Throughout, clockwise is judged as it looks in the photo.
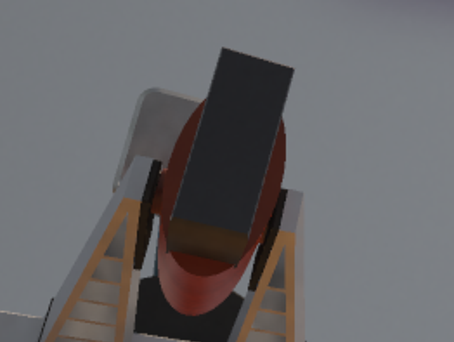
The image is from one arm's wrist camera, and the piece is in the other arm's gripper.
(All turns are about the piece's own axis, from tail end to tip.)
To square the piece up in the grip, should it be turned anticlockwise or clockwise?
anticlockwise
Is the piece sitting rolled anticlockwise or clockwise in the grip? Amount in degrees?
1.5° clockwise
